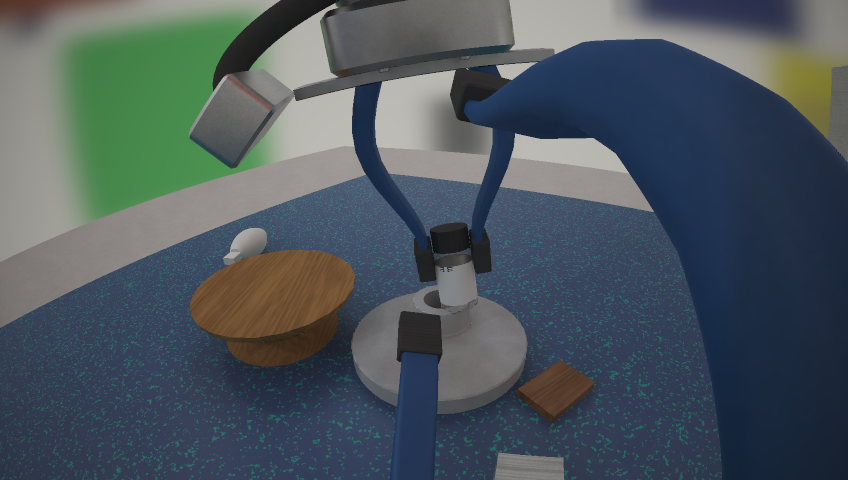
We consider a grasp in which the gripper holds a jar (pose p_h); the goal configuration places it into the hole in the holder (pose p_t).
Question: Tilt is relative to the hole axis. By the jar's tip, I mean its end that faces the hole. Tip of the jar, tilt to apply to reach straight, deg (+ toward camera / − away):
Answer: -8°

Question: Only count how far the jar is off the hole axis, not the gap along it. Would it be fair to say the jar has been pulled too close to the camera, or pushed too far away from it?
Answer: pulled

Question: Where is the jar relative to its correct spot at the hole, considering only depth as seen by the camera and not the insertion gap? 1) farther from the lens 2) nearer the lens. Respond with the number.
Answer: 2

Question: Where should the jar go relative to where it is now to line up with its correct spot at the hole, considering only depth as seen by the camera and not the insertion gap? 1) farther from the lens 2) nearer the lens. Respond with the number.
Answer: 1

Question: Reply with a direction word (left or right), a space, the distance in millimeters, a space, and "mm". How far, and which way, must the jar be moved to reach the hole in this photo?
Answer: left 11.6 mm

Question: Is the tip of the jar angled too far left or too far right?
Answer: Too far right

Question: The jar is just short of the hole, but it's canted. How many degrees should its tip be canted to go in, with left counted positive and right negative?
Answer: +9°
